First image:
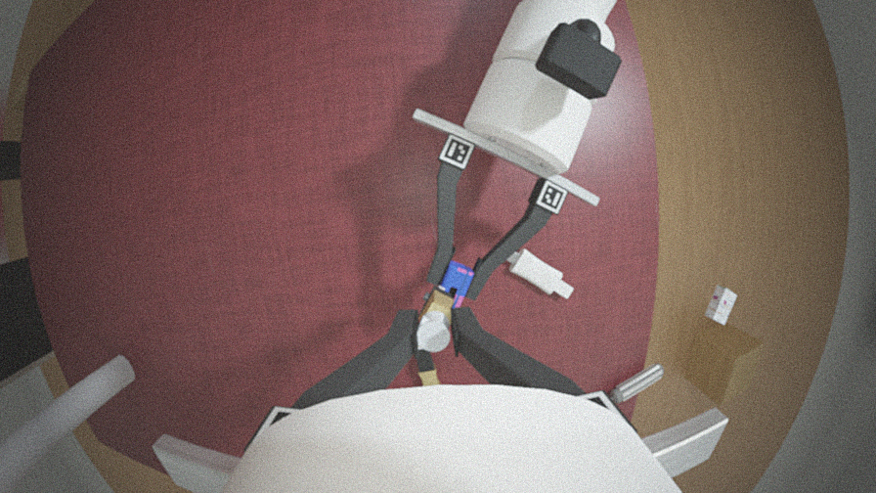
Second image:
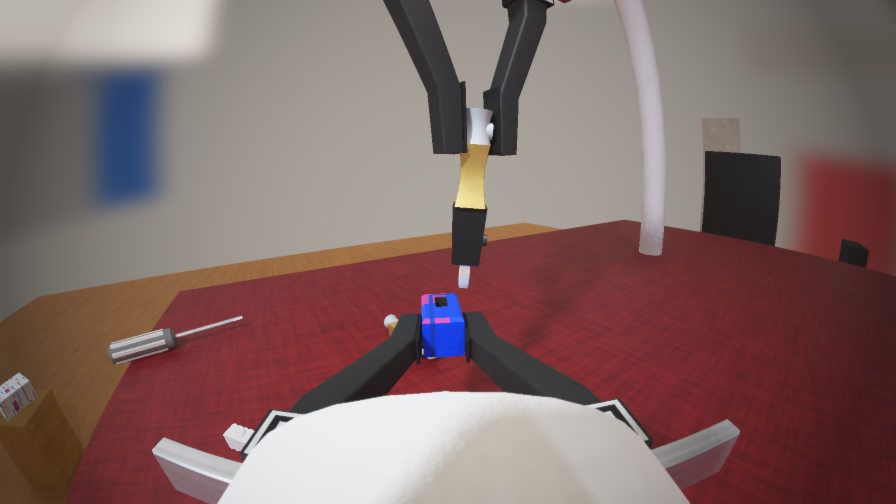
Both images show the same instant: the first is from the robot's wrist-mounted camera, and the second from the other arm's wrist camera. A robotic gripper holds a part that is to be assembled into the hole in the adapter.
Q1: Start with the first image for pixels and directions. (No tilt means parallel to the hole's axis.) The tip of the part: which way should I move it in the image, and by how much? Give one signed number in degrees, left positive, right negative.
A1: 2.5°

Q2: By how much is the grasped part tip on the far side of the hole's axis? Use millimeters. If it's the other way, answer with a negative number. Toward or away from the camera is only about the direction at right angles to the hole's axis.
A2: -4.9

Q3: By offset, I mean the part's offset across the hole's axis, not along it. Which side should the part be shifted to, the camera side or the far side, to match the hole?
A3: The far side, 4.9 mm.

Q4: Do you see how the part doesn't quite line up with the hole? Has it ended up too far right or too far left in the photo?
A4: It's ended up too far left.

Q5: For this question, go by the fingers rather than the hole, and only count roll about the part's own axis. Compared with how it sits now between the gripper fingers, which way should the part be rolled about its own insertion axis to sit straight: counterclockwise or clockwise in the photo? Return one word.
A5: counterclockwise

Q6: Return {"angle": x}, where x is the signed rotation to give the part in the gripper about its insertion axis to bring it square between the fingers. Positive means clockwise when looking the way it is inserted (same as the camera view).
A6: {"angle": -30.4}

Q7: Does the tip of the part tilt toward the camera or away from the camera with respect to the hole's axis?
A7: away
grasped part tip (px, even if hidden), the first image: [438, 293]
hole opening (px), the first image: [451, 295]
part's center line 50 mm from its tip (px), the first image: [435, 321]
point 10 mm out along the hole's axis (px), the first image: [452, 300]
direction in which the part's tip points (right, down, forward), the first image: [0.03, -0.09, 1.00]
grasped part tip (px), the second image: [463, 284]
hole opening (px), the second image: [441, 301]
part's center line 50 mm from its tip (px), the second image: [473, 158]
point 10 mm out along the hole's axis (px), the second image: [440, 278]
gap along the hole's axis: 7.3 mm
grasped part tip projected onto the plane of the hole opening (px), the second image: [463, 300]
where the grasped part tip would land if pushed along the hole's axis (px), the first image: [437, 289]
